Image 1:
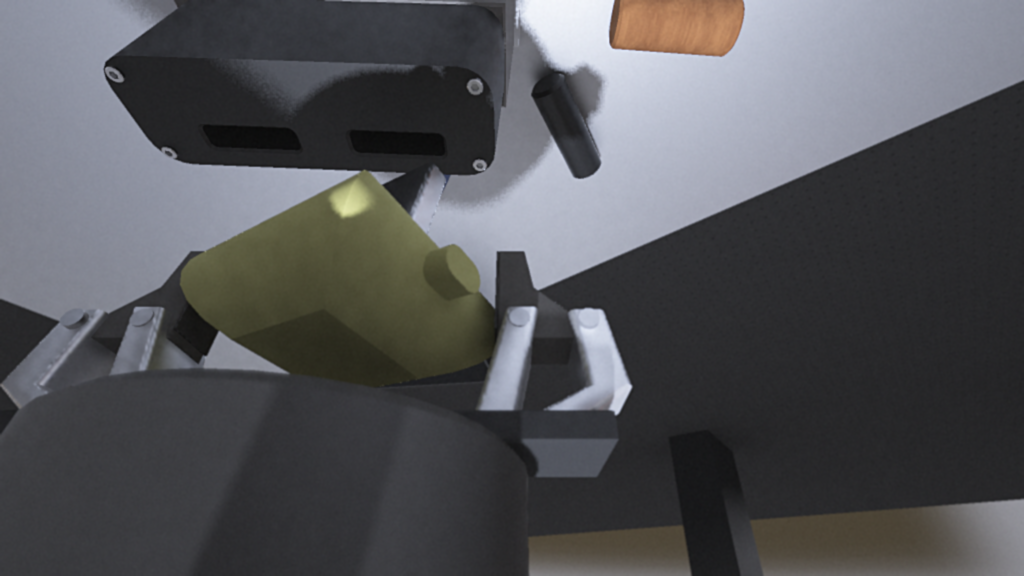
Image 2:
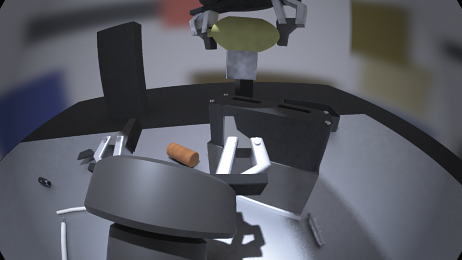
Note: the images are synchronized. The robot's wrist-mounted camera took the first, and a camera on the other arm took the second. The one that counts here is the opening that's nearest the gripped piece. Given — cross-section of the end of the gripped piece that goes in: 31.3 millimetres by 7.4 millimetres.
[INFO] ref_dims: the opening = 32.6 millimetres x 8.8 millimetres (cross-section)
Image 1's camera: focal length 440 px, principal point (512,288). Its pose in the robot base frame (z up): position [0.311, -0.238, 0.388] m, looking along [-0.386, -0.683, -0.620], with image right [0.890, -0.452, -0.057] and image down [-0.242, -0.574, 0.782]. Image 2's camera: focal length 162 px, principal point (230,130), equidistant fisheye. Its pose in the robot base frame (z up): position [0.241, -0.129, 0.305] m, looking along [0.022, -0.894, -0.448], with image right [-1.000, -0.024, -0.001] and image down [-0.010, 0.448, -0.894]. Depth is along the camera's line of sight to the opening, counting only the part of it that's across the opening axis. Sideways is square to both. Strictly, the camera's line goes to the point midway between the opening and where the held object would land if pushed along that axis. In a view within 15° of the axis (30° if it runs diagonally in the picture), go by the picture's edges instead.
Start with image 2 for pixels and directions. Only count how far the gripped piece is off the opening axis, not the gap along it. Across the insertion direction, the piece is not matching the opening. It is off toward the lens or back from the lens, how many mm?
Back from the lens, 2 mm.
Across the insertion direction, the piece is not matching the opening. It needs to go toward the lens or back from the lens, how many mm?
Toward the lens, 2 mm.
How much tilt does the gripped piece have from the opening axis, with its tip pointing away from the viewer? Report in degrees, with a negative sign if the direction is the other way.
2
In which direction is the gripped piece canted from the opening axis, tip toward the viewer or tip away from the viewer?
away
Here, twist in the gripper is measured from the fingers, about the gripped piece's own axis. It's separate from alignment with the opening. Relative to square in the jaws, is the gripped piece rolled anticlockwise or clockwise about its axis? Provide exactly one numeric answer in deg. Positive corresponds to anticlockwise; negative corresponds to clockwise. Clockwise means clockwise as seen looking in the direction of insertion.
30
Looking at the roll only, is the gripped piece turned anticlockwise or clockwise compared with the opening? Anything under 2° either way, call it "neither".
anticlockwise
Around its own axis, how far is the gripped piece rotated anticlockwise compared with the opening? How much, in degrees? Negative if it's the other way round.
30
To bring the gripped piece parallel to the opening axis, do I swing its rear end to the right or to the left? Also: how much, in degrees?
3° left
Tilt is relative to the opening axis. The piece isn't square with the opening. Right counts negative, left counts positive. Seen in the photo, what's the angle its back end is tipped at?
-3°
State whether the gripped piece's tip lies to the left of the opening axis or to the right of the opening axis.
left
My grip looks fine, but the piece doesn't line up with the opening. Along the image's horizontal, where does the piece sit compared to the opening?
To the left of it.
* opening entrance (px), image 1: (397,145)
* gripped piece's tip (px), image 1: (401,187)
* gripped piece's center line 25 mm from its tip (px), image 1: (377,243)
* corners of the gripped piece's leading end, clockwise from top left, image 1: (360,194), (432,160), (446,178), (375,210)
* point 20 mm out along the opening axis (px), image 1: (383,181)
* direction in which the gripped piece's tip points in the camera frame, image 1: [0.11, -0.77, 0.63]
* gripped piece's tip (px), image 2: (240,78)
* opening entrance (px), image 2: (246,99)
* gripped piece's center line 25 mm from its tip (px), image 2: (242,54)
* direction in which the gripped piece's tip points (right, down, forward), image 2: [-0.04, 0.87, 0.49]
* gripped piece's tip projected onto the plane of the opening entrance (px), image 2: (240,99)
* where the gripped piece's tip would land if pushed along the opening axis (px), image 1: (415,144)
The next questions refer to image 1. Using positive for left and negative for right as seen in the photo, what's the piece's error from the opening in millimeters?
-6 mm
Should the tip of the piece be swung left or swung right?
It should be swung left.
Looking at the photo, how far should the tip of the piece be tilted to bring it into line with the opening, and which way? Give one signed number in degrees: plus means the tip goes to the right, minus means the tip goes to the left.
-3°
